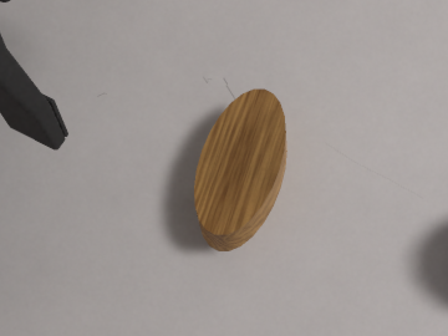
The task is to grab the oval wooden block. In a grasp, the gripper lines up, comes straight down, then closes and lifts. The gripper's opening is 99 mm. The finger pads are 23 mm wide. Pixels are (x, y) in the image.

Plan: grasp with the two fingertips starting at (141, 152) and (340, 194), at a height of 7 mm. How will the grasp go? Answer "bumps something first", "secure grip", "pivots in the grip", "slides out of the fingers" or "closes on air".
secure grip
